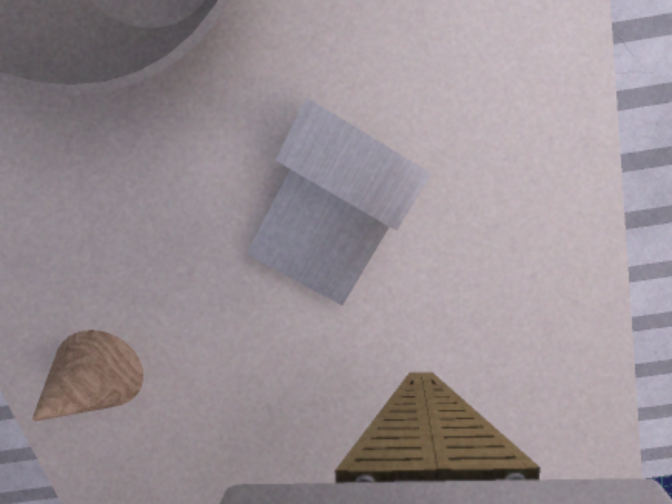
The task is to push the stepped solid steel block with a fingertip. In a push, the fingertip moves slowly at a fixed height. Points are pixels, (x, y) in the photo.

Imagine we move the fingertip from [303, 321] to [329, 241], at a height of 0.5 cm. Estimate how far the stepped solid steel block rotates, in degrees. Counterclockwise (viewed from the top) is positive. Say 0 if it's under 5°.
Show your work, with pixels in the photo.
In the photo, it goes mostly up.
The center of mass is at [344, 189].
The push's line passes through the center of mass.
Pushing up, through the center of mass, slides it with almost no turn.
Answer: 0
